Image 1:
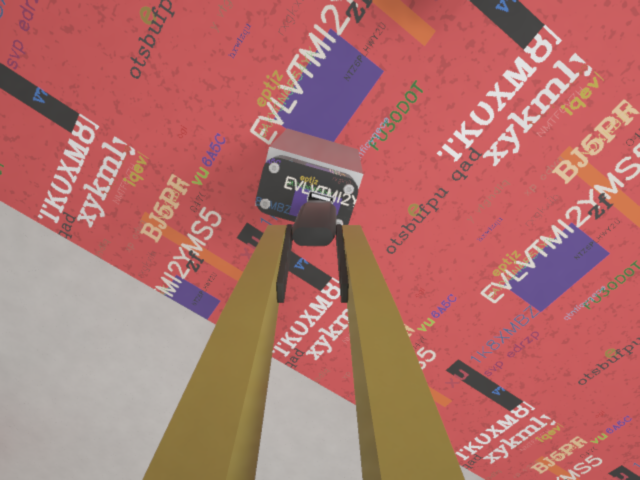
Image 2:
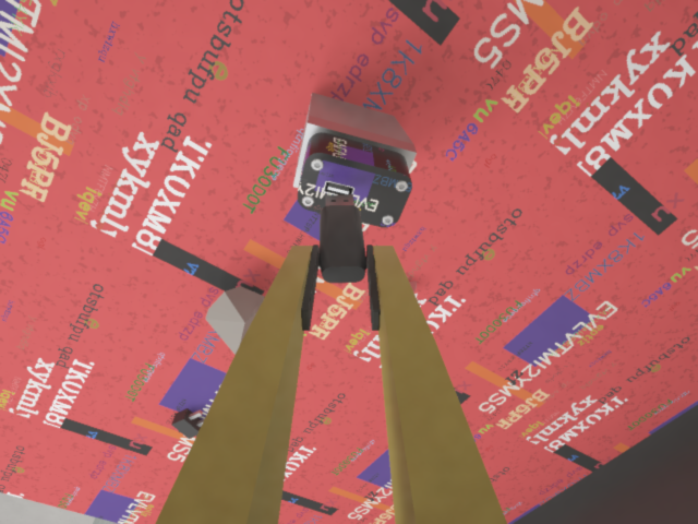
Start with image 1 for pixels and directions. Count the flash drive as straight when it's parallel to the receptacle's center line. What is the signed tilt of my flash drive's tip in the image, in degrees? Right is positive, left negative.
2°

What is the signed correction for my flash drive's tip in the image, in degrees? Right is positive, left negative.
-2°

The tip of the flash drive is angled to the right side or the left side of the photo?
It is angled to the right side.

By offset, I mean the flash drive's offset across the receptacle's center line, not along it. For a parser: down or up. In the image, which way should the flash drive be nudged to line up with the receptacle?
up

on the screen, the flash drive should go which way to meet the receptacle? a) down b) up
b

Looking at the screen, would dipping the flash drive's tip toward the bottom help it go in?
Yes

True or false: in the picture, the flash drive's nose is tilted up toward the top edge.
True

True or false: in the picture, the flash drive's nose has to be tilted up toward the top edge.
False

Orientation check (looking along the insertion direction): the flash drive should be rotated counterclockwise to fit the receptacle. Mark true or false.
False

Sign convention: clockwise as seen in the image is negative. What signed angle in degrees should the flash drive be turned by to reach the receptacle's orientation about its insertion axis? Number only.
-16
